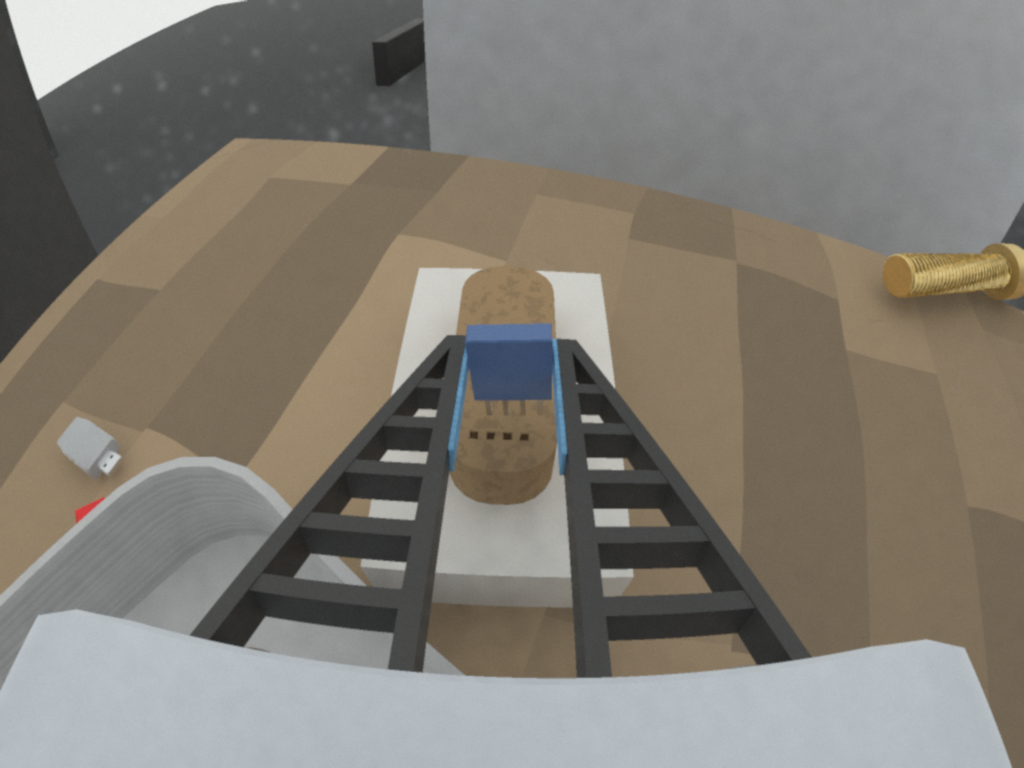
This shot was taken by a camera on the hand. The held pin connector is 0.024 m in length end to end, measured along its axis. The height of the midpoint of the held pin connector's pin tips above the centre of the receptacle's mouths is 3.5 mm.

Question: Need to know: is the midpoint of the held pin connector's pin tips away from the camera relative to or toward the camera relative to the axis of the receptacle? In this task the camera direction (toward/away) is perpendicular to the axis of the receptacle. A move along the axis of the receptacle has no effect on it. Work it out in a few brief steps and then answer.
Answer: Tip at (514, 413), receptacle at (499, 435)
Gap along the axis ≈ 3.5 mm
Pushed straight in, it lands at (514, 423)
Its miss has a component of 13.1 px away from the camera
Scale that way ≈ 3.92 px/mm
Offset = 13.1 / 3.92 = 3.3 mm
So: away
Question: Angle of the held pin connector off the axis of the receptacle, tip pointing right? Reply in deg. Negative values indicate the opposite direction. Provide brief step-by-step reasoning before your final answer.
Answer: Tip at (514, 413)
20 mm back along its center line: (509, 347)
If it were straight, that would be at (518, 347)
The difference has a component of 8.3 px left
At about 5.6 px/mm, that's 8.3 / 5.6 = 1.5 mm
Its tail end leans asin(1.5 / 20) = 4° that way, so its tip points right
So: 4
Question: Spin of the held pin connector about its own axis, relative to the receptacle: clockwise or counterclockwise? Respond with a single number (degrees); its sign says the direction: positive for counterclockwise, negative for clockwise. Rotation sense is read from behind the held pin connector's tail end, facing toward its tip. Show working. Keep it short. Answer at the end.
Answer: Across its tip, its midline runs from (487, 413) to (542, 413)
Matched to the receptacle, that would run from (487, 413) to (542, 413)
So it's rolled about 0°
So: 0
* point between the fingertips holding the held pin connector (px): (511, 347)
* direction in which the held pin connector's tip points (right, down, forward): [0.05, 0.63, 0.77]
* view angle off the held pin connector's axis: 36 deg
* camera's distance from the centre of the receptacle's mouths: 11.4 cm
